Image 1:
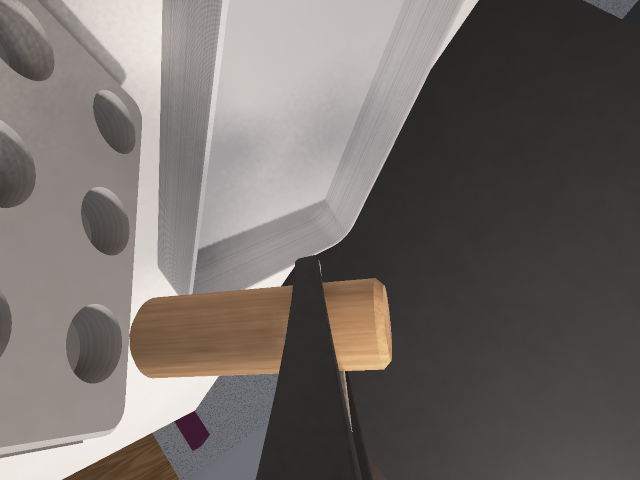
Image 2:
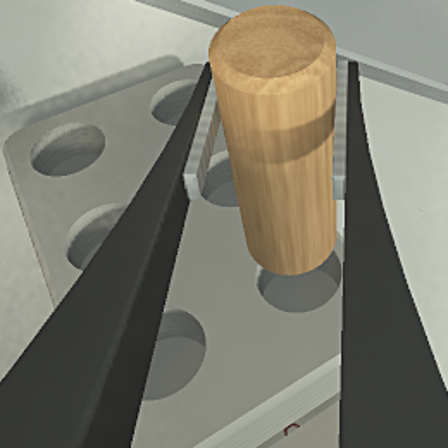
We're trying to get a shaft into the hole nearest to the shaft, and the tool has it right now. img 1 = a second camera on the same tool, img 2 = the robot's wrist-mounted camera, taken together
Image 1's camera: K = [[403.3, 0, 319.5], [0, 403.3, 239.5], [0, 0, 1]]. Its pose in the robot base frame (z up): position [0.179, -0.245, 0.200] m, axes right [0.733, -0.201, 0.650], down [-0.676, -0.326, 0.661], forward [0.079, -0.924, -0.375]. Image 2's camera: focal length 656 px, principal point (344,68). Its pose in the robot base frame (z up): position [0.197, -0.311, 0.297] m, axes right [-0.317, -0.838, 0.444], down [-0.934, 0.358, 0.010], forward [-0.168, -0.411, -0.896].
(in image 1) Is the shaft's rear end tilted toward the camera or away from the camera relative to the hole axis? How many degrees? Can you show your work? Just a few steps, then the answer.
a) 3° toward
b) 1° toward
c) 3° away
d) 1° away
Tip at (151,337)
50 mm back along its center line: (317,326)
If it were straight, that would be at (318,313)
The difference has a component of 2.0 px toward the camera
At about 0.7 px/mm, that's 2.0 / 0.7 = 2.9 mm
Its rear end leans asin(2.9 / 50) = 3° that way, so its tip points away from the camera
=> a
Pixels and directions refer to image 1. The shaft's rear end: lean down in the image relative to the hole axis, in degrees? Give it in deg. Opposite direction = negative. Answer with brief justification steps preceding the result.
Tip at (151,337)
50 mm back along its center line: (317,326)
If it were straight, that would be at (318,313)
The difference has a component of 12.9 px down in the image
At about 3.79 px/mm, that's 12.9 / 3.79 = 3.4 mm
Its rear end leans asin(3.4 / 50) = 4° that way, so its tip points up in the image
=> 4
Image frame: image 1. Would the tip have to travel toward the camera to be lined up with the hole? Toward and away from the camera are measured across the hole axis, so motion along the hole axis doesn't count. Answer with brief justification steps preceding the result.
Image 1: tip at (151,337), hole at (96,342)
Image 2: tip at (292,236), hole at (299,272)
Let g be the gap along the axis, d the offset away from image 1's camera, and s the offset downward in image 1
s ≈ 0.7 mm
In image 1 it looks 14.0 mm out along the axis: 0.78 g + 0.63 d = 14.0
In image 2 it looks -1.0 mm across the axis (right is positive): 0.8 d + 0.59 s = -1.0
Solving: g = 19.4 mm, d = -1.8 mm
=> No
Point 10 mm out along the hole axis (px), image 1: (126,338)
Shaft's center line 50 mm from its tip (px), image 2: (278,107)
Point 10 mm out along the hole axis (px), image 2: (297,251)
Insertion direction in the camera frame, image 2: [0.00, 0.75, 0.66]
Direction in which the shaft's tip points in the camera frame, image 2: [-0.01, 0.69, 0.72]
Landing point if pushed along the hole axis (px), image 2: (295,278)
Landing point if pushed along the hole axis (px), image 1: (92,345)
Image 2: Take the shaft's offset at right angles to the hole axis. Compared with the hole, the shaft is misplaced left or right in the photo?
Left
